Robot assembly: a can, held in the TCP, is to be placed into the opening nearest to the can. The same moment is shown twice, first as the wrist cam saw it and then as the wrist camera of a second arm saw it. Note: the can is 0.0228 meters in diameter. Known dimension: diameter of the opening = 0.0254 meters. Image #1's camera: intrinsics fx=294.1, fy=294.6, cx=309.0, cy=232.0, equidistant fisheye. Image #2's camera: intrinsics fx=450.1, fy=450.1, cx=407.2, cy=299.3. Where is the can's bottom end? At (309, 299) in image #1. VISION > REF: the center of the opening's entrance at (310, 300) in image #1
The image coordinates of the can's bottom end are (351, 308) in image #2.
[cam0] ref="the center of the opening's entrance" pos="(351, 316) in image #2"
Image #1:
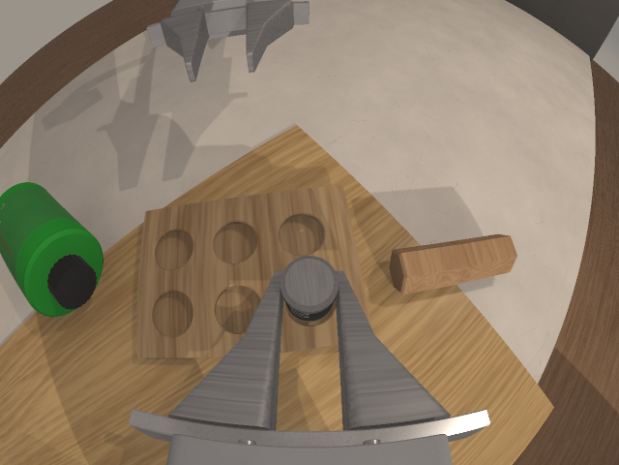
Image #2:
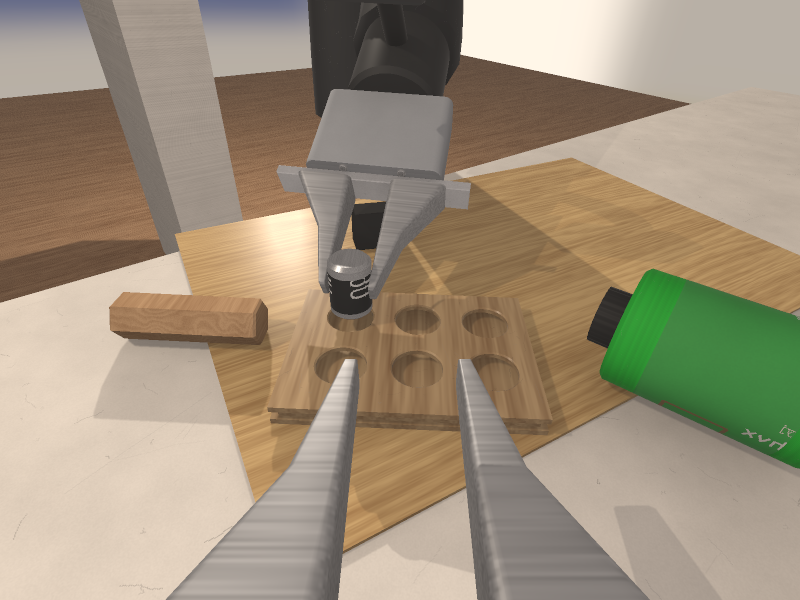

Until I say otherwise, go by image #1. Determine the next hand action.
It's lined up and straight, so slide it straight in.
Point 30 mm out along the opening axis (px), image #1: (310, 285)
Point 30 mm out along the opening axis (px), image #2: (348, 271)
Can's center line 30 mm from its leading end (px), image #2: (349, 262)
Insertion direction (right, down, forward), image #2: [-0.03, 0.80, 0.60]
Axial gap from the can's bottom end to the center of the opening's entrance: 5 mm
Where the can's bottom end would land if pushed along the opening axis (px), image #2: (352, 315)
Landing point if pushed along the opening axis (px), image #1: (309, 301)
